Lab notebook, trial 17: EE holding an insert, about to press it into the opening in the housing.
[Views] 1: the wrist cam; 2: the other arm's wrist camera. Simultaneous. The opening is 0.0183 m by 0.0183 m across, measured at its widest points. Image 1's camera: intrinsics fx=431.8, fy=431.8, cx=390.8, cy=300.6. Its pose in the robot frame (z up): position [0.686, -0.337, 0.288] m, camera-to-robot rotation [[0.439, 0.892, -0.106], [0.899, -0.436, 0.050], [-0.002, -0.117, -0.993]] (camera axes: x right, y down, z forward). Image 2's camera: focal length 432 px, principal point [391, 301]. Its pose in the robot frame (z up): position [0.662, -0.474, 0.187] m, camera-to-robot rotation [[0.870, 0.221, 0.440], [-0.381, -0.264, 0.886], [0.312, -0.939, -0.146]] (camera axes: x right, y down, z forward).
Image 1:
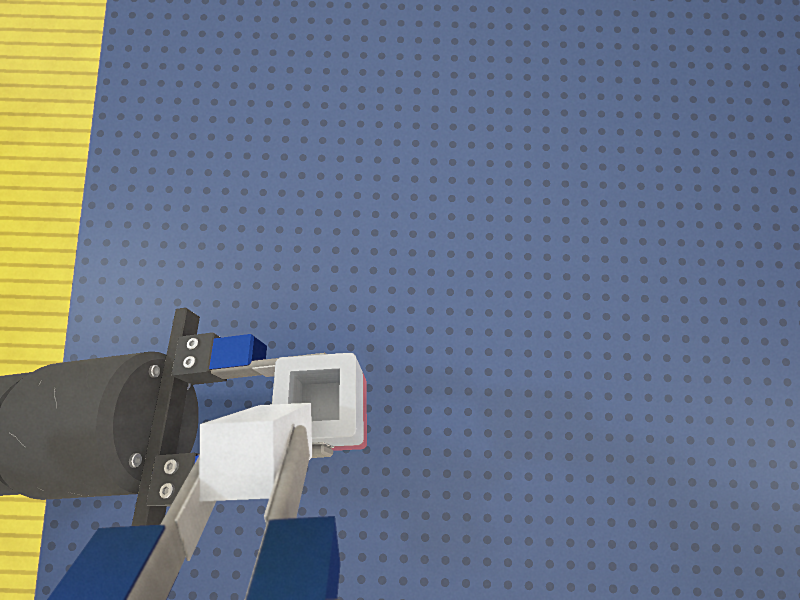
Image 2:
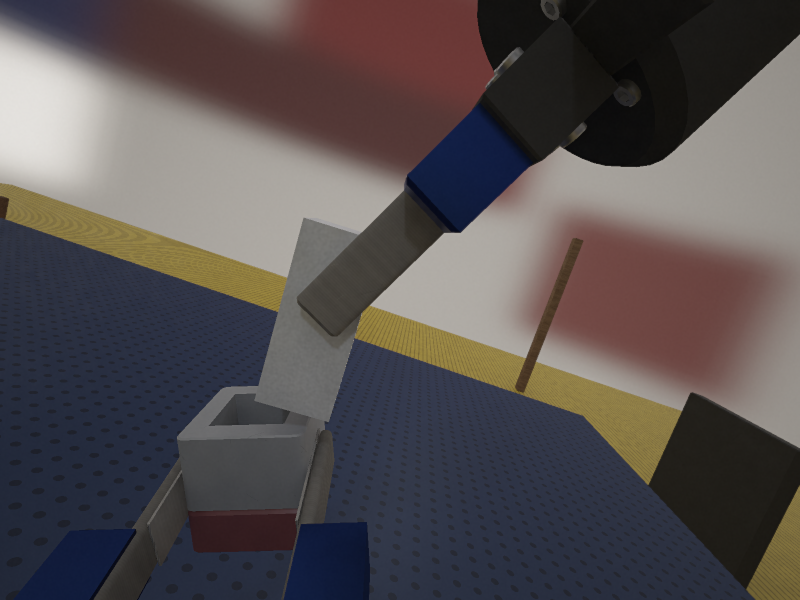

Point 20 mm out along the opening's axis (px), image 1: [298, 378]
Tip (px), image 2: [299, 396]
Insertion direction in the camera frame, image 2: [0.03, 0.98, 0.21]
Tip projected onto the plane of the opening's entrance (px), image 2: [301, 419]
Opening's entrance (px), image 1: [313, 394]

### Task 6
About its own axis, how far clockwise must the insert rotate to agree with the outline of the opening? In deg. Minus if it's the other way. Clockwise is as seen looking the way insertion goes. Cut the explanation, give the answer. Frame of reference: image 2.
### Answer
0

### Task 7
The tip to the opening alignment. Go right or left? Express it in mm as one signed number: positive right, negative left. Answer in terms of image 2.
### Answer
-10
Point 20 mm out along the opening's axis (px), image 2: [250, 334]

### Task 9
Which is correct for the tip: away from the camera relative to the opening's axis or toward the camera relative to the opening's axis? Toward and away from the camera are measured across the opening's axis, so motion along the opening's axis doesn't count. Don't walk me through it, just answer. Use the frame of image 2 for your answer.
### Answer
Toward

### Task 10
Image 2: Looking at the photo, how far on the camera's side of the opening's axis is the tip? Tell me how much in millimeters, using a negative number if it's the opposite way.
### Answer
11
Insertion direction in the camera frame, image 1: [0.07, 0.45, 0.89]
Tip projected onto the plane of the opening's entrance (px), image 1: [290, 434]

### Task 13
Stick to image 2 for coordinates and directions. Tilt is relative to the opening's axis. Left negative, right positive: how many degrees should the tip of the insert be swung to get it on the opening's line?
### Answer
19°
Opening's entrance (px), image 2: [257, 407]
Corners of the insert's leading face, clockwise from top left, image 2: [274, 374], [338, 392], [328, 422], [254, 400]
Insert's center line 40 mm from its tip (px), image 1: [239, 459]
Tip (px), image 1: [285, 430]

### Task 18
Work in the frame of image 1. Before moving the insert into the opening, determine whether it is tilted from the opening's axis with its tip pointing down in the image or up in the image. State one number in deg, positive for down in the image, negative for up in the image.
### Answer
-19
